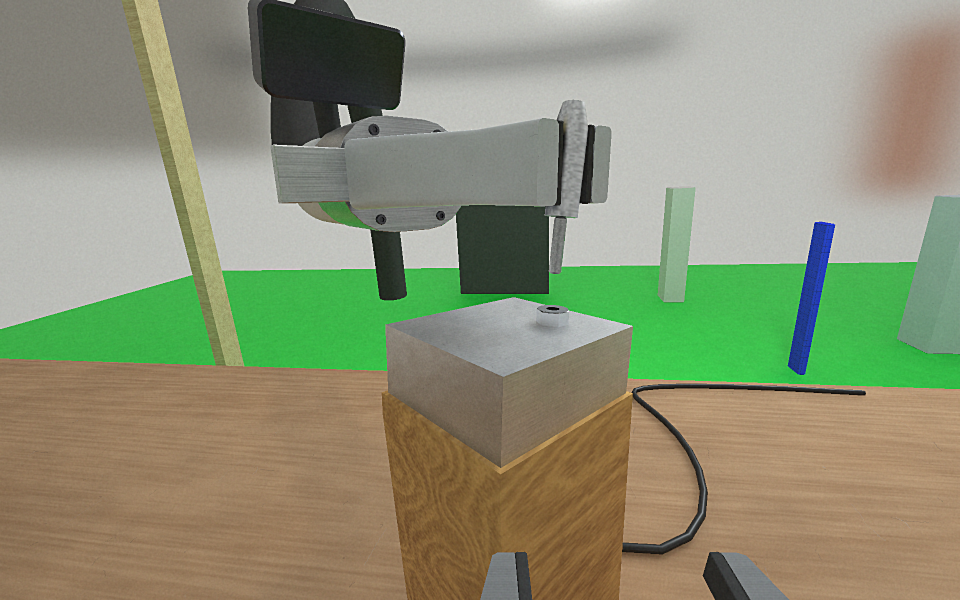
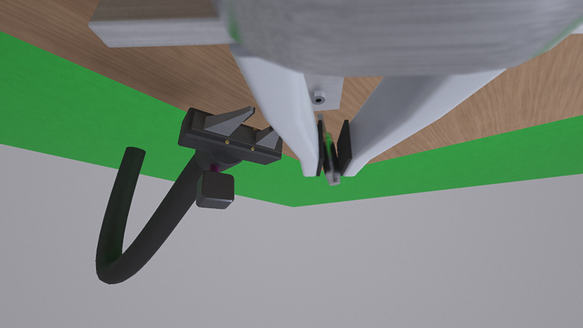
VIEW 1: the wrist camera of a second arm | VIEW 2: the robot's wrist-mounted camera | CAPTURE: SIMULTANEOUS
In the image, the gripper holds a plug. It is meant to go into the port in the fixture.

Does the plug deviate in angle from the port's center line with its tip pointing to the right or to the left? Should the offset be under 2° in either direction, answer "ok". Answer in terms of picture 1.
Left
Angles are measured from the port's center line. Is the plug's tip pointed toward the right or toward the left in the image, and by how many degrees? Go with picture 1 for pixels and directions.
Toward the left, 3°
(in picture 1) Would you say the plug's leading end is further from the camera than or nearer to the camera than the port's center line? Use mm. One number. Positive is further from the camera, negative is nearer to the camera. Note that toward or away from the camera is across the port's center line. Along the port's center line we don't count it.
+0.1
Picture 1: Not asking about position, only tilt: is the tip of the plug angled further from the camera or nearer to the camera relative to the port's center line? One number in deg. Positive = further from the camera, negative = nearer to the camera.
-5
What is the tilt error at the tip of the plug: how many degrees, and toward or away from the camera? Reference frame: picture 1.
5° toward the camera
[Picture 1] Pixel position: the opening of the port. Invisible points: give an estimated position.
(552, 308)
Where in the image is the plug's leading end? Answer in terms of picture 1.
(554, 273)
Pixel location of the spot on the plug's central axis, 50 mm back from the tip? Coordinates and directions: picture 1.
(573, 108)
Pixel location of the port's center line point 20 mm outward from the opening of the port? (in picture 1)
(556, 247)
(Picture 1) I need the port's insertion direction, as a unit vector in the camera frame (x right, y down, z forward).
[-0.01, 0.97, 0.23]
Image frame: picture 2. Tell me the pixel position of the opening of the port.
(318, 100)
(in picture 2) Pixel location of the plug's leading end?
(319, 114)
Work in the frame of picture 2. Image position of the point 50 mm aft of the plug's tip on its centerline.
(334, 181)
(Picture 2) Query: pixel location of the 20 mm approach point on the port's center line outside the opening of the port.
(320, 124)
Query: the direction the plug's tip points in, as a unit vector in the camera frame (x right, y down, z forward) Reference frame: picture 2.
[-0.13, -0.92, 0.37]
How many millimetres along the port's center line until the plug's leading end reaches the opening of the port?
11.7 mm
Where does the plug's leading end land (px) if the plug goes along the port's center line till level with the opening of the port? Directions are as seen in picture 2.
(318, 100)
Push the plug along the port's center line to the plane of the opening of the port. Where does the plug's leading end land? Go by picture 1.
(552, 308)
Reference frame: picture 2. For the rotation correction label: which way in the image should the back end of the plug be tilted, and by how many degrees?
Left, 6°
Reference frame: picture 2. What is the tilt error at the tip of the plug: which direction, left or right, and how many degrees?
Left, 6°
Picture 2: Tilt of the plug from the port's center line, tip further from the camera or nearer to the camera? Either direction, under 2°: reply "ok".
ok
